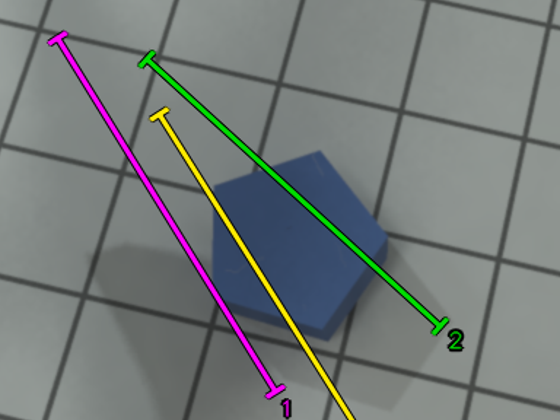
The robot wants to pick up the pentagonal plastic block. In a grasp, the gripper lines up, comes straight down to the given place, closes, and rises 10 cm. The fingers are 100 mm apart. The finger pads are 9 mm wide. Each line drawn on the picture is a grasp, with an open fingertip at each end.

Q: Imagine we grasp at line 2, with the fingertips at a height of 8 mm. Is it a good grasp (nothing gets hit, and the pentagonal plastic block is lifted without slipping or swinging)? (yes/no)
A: yes
